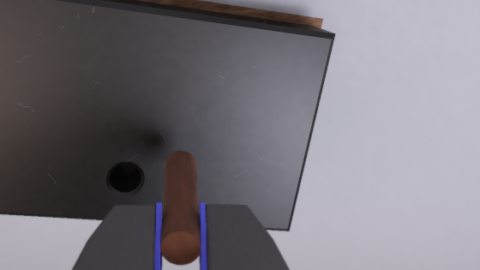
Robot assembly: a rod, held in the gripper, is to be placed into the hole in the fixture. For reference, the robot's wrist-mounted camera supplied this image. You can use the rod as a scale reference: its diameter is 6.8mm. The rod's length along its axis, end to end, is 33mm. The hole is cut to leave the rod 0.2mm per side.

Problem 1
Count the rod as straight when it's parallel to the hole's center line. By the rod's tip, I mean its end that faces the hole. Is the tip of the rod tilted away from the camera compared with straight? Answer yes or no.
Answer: no
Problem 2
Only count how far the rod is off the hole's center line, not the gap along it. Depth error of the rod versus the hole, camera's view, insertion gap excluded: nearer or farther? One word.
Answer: nearer
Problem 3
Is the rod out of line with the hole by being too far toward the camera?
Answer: Yes
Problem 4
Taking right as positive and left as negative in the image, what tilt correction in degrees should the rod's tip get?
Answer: -10°
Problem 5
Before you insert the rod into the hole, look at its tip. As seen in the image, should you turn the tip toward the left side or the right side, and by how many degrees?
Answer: The left side, 10 degrees
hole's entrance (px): (125, 179)
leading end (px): (180, 164)
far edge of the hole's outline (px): (130, 193)
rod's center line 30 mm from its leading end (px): (180, 239)
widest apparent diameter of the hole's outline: 32 px
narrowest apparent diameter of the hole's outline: 29 px
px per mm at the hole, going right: 4.3
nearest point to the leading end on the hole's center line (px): (128, 193)
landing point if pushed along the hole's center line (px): (174, 152)
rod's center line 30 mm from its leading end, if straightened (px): (208, 225)
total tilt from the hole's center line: 10°
